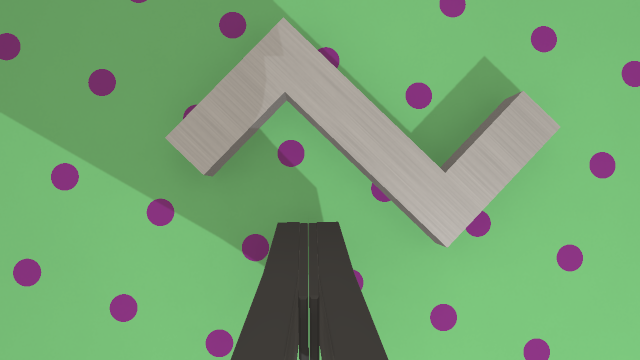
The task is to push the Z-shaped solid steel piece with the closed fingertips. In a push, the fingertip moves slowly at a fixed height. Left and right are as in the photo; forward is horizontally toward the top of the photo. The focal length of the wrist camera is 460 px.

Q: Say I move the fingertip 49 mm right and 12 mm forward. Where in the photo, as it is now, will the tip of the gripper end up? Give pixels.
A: (481, 207)

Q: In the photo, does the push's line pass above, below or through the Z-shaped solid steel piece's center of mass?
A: Below it

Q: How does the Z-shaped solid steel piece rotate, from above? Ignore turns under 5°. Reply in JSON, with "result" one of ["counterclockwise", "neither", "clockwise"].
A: {"result": "counterclockwise"}
